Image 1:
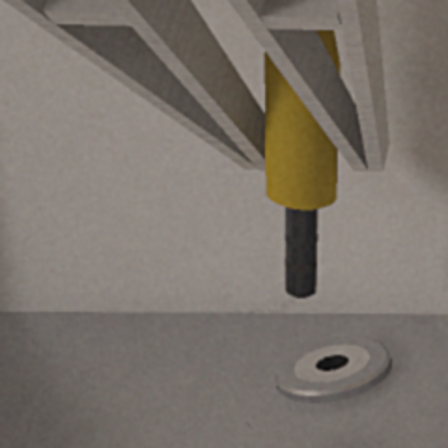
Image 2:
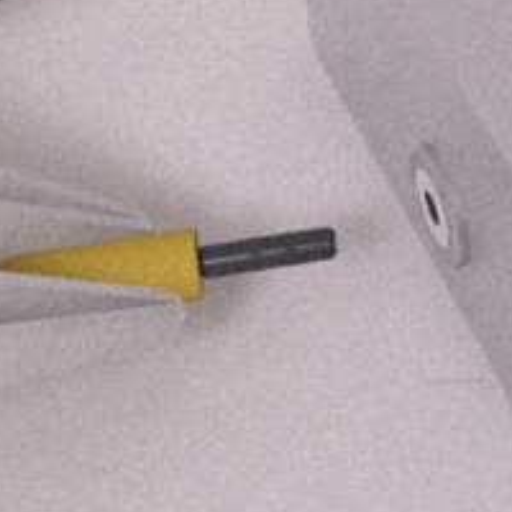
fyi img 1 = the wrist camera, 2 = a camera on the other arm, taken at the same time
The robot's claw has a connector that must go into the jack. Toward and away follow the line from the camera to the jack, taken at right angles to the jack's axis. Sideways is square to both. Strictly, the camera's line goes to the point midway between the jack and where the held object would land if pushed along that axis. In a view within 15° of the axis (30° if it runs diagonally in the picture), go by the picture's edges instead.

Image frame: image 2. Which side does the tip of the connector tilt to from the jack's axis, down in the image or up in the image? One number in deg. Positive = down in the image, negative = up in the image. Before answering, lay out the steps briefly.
Tip at (336, 241)
20 mm back along its center line: (138, 272)
If it were straight, that would be at (146, 309)
The difference has a component of 37.1 px up in the image
At about 9.85 px/mm, that's 37.1 / 9.85 = 3.8 mm
Its back end leans asin(3.8 / 20) = 11° that way, so its tip points down in the image
So: +11
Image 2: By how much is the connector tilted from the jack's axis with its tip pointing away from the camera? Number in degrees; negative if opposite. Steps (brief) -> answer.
If it were straight, the connector would be seen about 80° from end-on
It's seen about 90° from end-on
Its back end leans 90 - 80 = 10° away from the camera, so its tip points toward the camera
So: -10
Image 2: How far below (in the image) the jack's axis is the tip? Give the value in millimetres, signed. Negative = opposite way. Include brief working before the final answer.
Tip at (336, 241), jack at (432, 208)
Gap along the axis ≈ 11.1 mm
Pushed straight in, it lands at (434, 206)
Its miss has a component of 0.5 px up in the image
Scale that way ≈ 9.32 px/mm
Offset = 0.5 / 9.32 = 0.1 mm
So: -0.1
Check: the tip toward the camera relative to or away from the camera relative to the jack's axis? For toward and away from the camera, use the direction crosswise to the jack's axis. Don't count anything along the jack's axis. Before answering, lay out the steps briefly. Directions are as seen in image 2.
Image 2: tip at (336, 241), jack at (432, 208)
Image 1: tip at (300, 293), jack at (332, 363)
Let g be the gap along the axis, d the offset away from image 2's camera, and s the offset downward in image 2
s ≈ 0.0 mm
In image 2 it looks 10.5 mm out along the axis: 0.98 g + 0.22 d = 10.5
In image 1 it looks -1.3 mm across the axis (right is positive): 0.94 d - 0.35 s = -1.3
Solving: g = 11.0 mm, d = -1.4 mm
So: Toward
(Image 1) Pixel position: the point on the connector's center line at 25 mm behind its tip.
(302, 108)
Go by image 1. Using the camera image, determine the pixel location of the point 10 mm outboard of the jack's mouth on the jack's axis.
(313, 296)
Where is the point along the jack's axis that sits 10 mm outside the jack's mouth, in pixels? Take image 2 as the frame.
(343, 239)
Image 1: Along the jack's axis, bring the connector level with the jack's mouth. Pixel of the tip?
(322, 367)
